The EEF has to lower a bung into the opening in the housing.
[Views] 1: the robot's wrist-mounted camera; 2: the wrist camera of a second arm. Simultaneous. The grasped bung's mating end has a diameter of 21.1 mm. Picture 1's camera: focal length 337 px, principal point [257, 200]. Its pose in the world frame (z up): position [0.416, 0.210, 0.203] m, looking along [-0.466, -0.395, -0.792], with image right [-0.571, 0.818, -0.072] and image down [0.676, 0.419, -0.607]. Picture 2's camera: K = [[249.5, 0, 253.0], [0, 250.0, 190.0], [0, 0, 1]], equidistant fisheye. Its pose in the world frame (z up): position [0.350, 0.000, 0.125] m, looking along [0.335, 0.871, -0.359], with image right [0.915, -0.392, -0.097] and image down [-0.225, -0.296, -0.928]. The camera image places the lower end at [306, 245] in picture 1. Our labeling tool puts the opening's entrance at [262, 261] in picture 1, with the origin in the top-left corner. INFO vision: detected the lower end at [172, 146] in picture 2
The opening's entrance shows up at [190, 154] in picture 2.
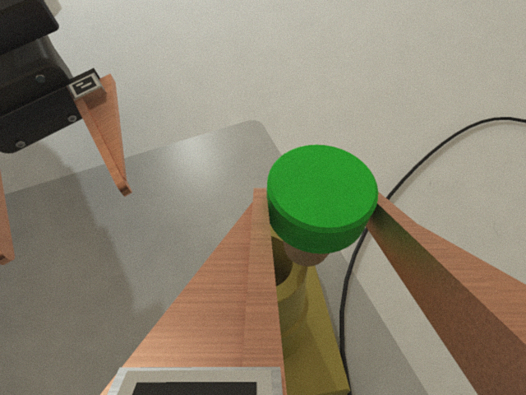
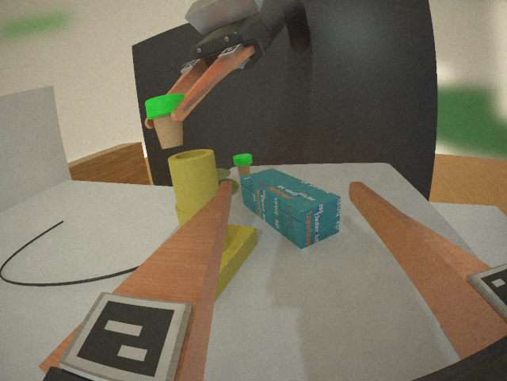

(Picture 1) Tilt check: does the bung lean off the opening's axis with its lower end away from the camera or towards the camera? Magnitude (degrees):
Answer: Away, 3°

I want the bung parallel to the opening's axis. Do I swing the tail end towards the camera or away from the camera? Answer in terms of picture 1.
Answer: Away

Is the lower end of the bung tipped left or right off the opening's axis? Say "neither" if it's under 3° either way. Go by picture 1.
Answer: Left

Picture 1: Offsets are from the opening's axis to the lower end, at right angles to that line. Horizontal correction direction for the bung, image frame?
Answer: left

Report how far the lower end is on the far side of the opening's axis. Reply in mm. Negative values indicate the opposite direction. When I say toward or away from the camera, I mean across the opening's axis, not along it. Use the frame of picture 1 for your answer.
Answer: 2.7

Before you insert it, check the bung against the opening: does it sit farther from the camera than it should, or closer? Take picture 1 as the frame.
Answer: Farther

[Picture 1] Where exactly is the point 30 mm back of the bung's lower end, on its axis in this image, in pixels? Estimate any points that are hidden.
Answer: [319, 196]

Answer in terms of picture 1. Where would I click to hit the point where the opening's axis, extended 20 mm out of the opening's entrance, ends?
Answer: [259, 231]

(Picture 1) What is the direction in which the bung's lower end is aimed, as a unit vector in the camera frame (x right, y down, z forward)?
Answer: [0.00, 0.57, 0.82]

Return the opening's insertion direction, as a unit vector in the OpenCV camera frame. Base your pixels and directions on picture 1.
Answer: [0.07, 0.61, 0.79]

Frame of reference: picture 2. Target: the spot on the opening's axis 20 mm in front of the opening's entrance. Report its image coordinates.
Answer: [186, 126]

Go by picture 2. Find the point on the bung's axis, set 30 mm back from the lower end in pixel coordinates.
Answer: [165, 106]

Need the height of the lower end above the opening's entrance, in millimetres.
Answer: 6.3 mm

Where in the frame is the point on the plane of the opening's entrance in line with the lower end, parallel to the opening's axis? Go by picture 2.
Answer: [174, 154]

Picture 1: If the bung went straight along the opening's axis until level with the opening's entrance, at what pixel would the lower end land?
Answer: [305, 254]
